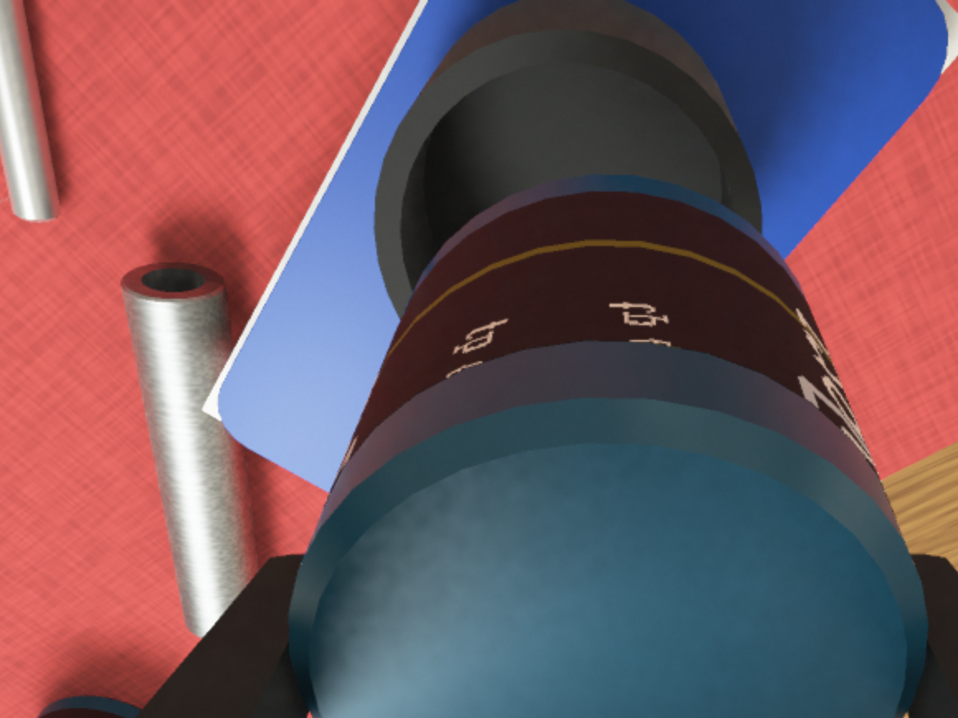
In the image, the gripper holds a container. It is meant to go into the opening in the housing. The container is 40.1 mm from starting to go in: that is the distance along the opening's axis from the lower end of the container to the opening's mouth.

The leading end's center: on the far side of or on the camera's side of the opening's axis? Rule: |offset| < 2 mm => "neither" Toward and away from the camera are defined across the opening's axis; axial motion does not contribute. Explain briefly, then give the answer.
Leading end at x=607, y=387, opening at x=569, y=251
Gap along the axis ≈ 40.1 mm
Pushed straight in, it lands at x=607, y=262
Its miss has a component of 8.4 px away from the camera
Scale that way ≈ 6.71 px/mm
Offset = 8.4 / 6.71 = 1.3 mm
Answer: neither
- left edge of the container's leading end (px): x=417, y=379
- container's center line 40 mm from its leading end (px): x=607, y=612
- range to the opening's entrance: 14.8 cm
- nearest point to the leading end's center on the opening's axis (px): x=558, y=375
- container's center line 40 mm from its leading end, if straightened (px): x=609, y=611
